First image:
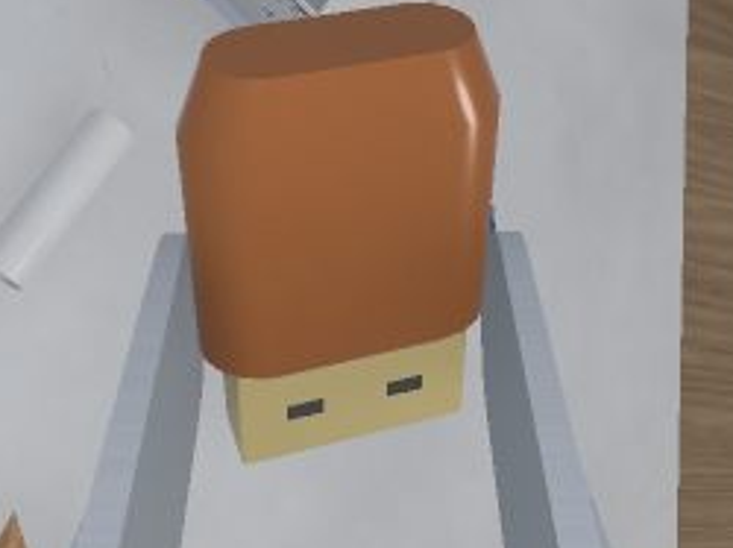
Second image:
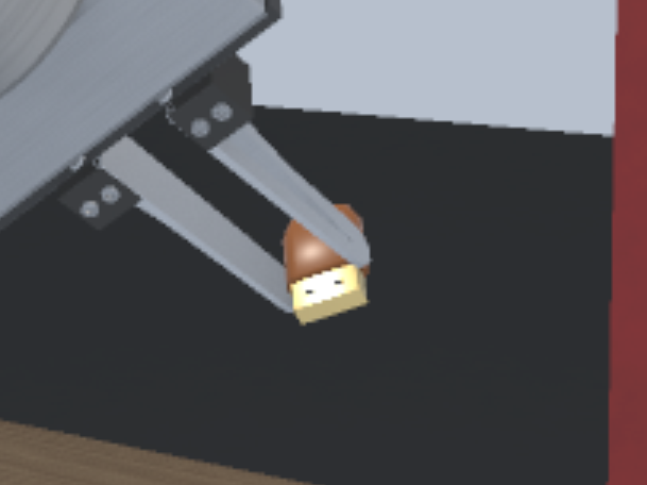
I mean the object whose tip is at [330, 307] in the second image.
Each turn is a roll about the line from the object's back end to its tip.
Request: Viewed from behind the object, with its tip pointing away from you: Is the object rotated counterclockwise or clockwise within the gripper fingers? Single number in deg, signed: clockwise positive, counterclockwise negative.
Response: -18
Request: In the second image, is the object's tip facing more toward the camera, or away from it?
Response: Toward
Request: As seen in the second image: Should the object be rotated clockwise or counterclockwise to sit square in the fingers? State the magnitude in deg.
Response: Counterclockwise, 18°
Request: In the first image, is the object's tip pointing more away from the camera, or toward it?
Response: Away
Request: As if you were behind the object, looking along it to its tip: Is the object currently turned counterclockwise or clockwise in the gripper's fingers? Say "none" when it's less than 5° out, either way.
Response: Counterclockwise
